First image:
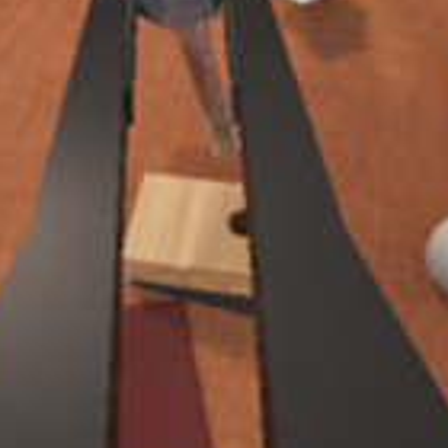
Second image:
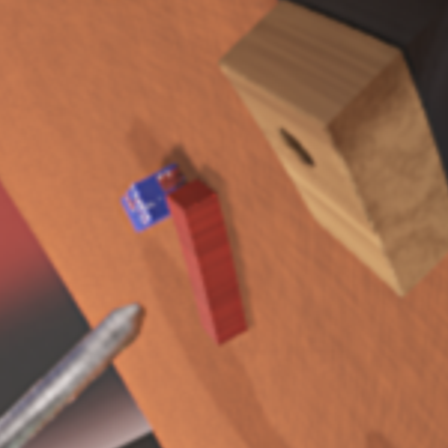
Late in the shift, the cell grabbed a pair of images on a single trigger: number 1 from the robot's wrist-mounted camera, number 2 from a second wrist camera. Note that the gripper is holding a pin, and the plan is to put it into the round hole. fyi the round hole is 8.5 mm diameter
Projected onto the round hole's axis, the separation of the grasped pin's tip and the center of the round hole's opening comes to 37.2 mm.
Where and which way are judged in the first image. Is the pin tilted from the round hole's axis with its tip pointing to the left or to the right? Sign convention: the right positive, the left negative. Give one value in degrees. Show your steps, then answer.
Tip at (228, 155)
50 mm back along its center line: (184, 6)
If it were straight, that would be at (209, 11)
The difference has a component of 24.8 px to the left
At about 5.48 px/mm, that's 24.8 / 5.48 = 4.5 mm
Its tail end leans asin(4.5 / 50) = 5° that way, so its tip points to the right
Answer: +5

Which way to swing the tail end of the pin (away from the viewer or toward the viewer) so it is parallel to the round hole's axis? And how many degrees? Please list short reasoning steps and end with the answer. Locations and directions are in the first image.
If it were straight, the pin would be seen about 32° from end-on
It's seen about 35° from end-on
Its tail end leans 35 - 32 = 3° away from the viewer, so its tip points toward the viewer
Answer: 3° toward

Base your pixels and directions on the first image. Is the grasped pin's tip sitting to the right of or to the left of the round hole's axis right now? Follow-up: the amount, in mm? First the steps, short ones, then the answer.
Tip at (228, 155), round hole at (244, 222)
Gap along the axis ≈ 37.2 mm
Pushed straight in, it lands at (236, 224)
Its miss has a component of 7.6 px to the left
Scale that way ≈ 3.73 px/mm
Offset = 7.6 / 3.73 = 2.0 mm
Answer: 2.0 mm left
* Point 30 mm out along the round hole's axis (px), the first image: (238, 168)
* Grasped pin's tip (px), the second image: (141, 307)
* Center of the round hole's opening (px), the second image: (296, 148)
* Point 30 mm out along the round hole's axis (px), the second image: (166, 270)
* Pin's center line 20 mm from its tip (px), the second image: (60, 385)
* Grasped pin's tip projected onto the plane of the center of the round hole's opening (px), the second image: (303, 158)

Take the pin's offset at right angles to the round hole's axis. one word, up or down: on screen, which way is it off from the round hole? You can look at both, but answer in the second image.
down

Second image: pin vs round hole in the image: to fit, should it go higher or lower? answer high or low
high
